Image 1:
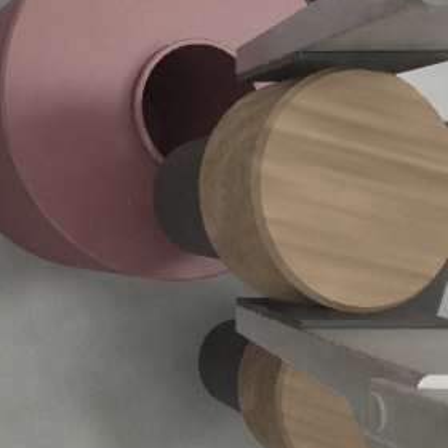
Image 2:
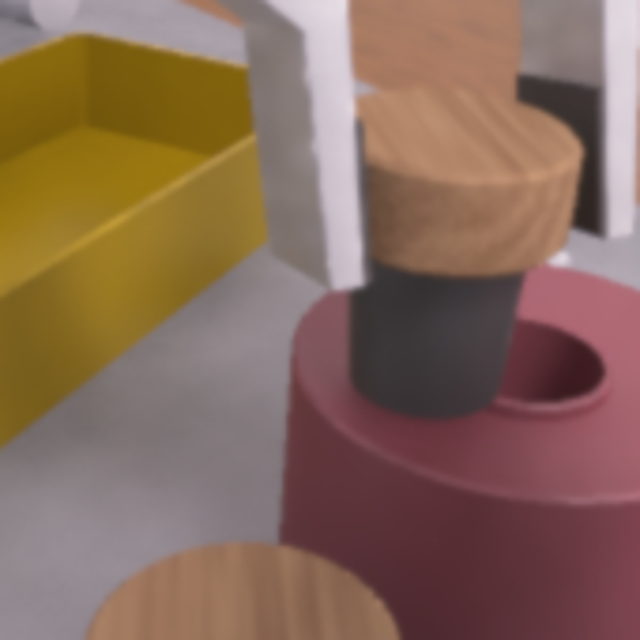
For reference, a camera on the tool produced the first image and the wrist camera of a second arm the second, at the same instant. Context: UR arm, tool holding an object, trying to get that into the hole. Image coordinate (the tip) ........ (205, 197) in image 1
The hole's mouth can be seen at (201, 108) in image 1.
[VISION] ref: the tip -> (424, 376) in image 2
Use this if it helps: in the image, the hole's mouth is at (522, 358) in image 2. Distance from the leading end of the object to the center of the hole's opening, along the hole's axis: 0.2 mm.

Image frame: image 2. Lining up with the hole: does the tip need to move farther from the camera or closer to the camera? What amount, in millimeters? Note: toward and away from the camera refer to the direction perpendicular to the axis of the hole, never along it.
Farther, 11.2 mm
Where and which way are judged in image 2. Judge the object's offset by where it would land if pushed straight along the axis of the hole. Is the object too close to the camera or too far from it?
Too close
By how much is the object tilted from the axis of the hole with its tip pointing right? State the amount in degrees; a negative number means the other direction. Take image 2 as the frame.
-0.4
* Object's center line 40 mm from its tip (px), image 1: (347, 188)
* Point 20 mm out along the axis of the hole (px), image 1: (261, 92)
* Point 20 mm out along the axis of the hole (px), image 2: (537, 253)
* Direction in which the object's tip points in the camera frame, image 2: [-0.09, 0.93, 0.36]
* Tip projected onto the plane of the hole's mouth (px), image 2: (424, 378)
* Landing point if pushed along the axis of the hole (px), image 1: (204, 197)
